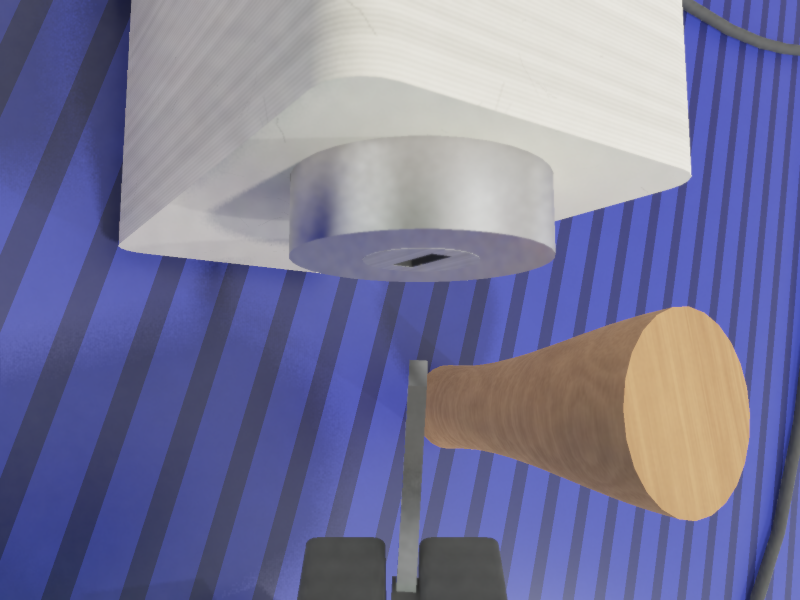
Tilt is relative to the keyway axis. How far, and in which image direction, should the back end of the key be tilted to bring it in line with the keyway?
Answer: 3° to the right
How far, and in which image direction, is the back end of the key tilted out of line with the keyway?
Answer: 3° to the left
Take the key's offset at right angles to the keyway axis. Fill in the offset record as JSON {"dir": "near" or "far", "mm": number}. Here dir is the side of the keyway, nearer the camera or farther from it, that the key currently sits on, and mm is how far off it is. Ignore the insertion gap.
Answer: {"dir": "far", "mm": 3.7}
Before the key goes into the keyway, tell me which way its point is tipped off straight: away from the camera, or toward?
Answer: Away
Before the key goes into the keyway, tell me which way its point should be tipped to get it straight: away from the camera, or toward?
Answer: Toward
